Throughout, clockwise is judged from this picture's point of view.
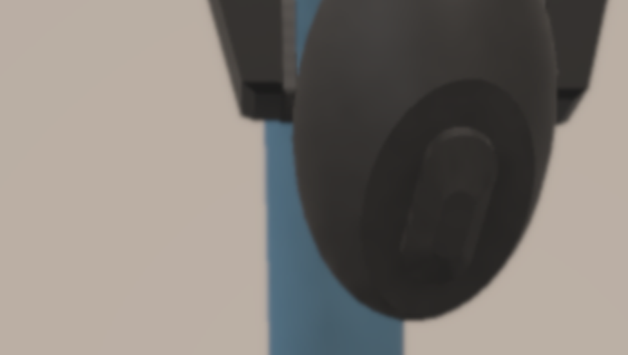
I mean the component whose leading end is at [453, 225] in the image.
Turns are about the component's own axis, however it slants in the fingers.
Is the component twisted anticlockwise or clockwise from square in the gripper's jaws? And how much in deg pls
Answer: 10.4° clockwise
